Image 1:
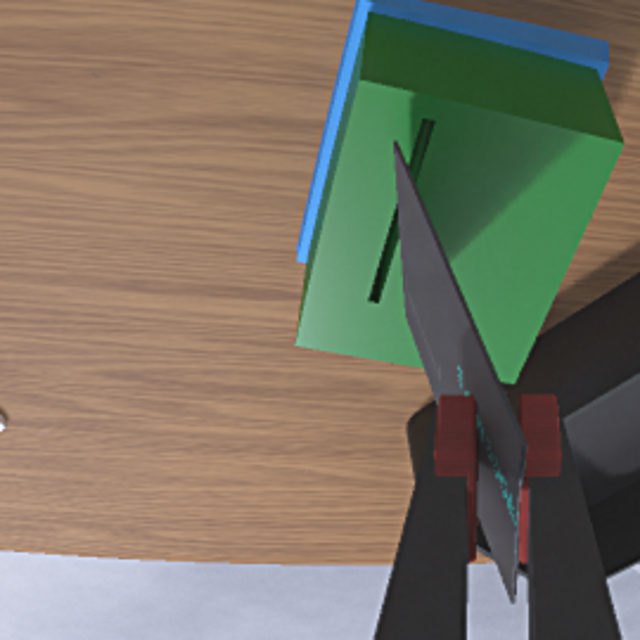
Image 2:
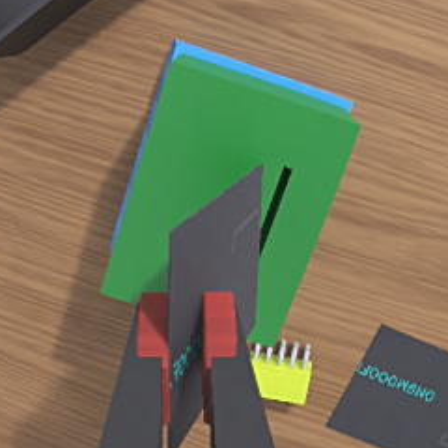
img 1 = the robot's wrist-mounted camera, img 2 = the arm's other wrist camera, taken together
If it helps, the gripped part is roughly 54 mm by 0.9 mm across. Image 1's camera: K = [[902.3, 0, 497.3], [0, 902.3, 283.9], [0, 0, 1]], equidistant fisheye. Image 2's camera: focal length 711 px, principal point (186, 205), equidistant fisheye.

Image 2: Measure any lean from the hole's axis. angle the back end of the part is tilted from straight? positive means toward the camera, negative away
+5°
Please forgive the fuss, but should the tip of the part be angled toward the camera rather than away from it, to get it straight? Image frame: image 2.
Yes
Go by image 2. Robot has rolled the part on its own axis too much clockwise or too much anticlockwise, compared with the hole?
anticlockwise
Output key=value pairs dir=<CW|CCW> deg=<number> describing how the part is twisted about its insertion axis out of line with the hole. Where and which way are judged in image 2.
dir=CCW deg=17
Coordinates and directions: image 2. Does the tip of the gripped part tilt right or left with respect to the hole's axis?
Right
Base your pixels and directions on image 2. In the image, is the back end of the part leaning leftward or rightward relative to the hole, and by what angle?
Leftward, 13°
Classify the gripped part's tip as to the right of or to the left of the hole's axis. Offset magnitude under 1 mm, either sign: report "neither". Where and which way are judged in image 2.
neither
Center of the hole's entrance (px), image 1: (398, 217)
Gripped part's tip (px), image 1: (401, 234)
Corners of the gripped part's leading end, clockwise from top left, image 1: (393, 146), (397, 145), (408, 310), (404, 311)
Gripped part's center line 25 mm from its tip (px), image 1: (427, 304)
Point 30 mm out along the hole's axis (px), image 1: (397, 298)
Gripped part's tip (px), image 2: (258, 246)
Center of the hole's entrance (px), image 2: (259, 246)
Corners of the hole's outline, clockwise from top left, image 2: (283, 166), (292, 169), (235, 320), (227, 318)
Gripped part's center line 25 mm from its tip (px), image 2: (239, 269)
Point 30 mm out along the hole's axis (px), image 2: (261, 281)
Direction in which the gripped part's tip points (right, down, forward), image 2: [0.31, -0.21, 0.93]
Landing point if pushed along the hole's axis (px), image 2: (258, 241)
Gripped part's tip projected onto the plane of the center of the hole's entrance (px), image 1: (401, 222)
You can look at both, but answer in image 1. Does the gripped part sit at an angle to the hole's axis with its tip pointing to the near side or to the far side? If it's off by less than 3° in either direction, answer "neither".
neither
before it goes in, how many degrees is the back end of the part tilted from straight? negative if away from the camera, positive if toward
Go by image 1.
-2°
